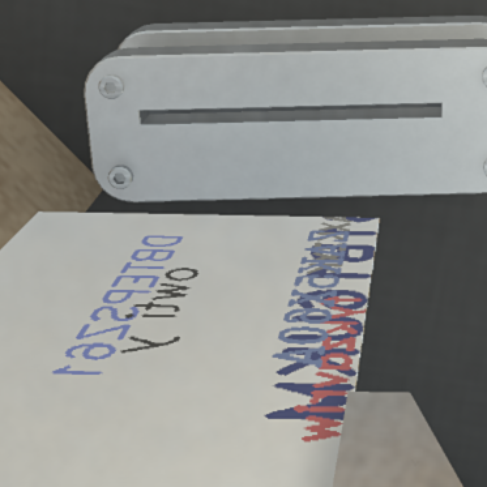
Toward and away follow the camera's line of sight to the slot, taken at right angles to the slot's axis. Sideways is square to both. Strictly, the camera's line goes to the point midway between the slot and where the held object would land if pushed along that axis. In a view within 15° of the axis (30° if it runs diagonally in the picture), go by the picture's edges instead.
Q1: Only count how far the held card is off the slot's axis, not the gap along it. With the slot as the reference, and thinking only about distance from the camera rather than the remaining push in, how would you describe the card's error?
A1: Further from the camera than the target

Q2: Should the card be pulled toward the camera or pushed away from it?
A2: pulled

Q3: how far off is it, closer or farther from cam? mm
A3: farther, 10.2 mm

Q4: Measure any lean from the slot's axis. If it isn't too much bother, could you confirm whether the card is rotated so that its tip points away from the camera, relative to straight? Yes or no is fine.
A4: Yes

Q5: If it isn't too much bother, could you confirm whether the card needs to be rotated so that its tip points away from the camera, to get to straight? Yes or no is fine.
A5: No

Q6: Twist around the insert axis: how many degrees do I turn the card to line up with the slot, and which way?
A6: 3°, counterclockwise

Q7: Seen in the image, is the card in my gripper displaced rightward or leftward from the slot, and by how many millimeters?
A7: Leftward, 5.2 mm

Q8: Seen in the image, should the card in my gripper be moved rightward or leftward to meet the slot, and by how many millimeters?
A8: Rightward, 5.2 mm
